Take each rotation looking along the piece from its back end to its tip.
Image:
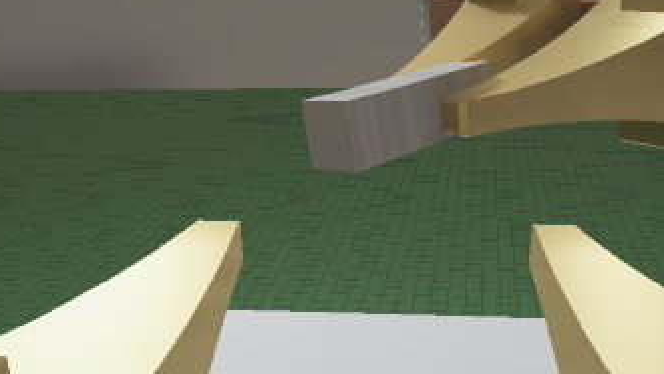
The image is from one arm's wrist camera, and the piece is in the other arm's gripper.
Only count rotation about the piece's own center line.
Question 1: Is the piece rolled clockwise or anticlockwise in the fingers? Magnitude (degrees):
clockwise, 7 degrees

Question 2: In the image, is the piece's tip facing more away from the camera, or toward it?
toward
